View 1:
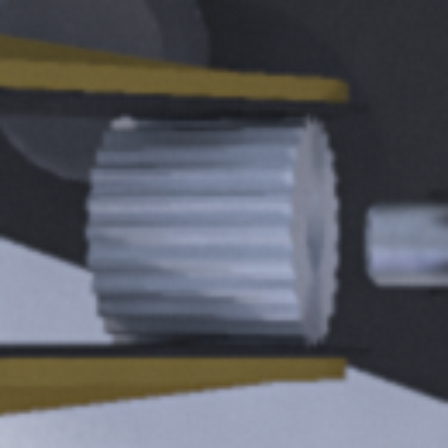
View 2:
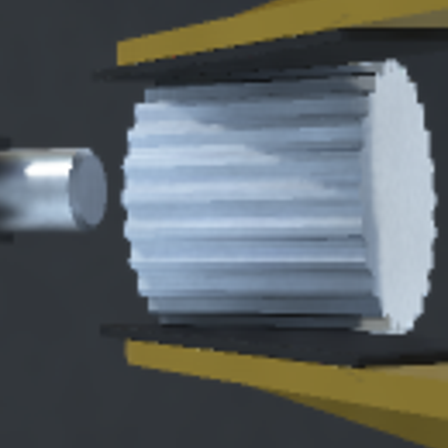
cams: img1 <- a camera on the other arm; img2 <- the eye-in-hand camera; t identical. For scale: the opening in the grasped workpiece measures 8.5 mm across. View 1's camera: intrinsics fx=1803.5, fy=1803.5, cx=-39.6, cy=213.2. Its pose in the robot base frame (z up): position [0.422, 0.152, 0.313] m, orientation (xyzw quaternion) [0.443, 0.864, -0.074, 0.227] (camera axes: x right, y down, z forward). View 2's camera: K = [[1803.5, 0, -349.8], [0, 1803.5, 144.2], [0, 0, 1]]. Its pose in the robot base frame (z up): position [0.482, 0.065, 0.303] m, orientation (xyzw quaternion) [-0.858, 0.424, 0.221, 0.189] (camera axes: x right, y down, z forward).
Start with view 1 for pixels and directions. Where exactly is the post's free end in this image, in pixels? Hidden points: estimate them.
[371, 243]

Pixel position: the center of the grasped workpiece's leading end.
[315, 231]

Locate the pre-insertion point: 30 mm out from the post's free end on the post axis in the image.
[86, 243]

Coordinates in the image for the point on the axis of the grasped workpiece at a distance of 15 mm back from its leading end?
[175, 232]

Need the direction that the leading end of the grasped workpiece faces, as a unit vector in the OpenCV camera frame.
[0.92, -0.01, -0.39]

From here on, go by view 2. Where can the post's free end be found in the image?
[92, 189]

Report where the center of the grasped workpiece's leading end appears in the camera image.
[172, 201]

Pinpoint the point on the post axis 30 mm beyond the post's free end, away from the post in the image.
[418, 181]

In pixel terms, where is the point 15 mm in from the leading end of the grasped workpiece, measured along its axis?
[332, 198]

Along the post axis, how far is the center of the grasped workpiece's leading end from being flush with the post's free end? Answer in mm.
6.4 mm

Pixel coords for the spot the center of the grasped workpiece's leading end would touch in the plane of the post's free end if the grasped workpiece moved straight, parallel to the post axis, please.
[109, 202]

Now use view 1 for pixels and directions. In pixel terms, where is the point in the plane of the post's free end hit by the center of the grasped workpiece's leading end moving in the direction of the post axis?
[378, 231]

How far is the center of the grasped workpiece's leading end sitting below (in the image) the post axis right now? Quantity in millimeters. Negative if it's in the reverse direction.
-1.2

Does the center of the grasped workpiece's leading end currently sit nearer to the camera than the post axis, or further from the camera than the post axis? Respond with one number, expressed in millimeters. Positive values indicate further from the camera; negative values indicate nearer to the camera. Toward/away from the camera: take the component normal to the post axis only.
4.0

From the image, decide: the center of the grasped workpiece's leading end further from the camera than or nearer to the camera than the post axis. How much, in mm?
4.0 mm further
